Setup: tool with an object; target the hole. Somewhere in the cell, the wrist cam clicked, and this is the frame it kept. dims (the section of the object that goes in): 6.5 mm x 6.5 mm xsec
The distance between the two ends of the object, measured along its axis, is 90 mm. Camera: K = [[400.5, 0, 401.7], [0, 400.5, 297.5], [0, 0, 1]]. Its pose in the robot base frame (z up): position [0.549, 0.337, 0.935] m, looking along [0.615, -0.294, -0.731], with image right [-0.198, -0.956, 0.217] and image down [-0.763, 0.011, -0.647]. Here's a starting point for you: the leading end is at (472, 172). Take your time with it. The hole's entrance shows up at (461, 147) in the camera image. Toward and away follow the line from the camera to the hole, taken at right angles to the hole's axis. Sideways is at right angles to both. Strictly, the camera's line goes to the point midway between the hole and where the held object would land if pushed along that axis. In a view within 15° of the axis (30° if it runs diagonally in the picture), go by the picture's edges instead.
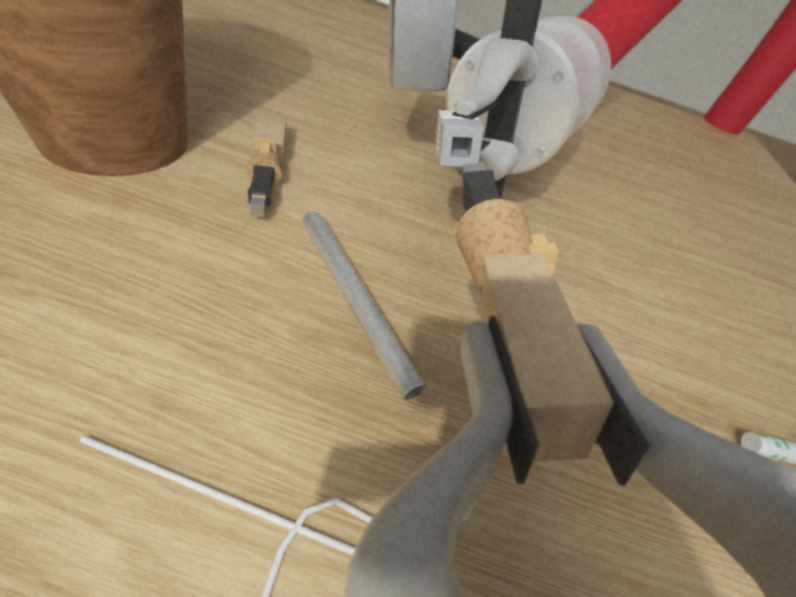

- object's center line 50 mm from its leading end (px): (505, 271)
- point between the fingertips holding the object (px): (526, 335)
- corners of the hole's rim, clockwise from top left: (452, 137), (472, 137), (470, 158), (450, 157)
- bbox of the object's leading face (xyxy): [462, 161, 483, 183]
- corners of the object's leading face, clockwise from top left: (462, 163), (483, 161), (482, 181), (462, 183)
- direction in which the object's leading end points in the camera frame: [-0.02, -0.68, 0.74]
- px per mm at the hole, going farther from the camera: 2.7
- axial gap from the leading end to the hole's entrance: 26 mm
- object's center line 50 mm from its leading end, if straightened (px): (506, 257)
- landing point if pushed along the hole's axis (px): (462, 146)
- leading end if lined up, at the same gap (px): (471, 173)
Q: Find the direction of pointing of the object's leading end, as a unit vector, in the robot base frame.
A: [0.97, -0.21, -0.11]
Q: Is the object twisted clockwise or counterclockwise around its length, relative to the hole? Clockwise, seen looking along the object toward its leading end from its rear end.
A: counterclockwise
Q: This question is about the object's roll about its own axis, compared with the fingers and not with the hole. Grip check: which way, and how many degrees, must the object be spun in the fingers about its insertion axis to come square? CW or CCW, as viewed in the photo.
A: CW 7.9°
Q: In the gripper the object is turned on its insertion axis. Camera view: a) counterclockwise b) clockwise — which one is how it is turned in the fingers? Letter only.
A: a
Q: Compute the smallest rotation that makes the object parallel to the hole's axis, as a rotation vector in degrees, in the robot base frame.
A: [1, 4, -1]
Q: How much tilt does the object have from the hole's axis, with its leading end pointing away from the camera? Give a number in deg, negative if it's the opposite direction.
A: -4.1
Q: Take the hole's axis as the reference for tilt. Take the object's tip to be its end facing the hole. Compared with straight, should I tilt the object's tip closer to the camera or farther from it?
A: Farther from the camera.
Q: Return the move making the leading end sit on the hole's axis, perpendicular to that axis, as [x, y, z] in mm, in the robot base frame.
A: [0.0, 0.1, -0.4]
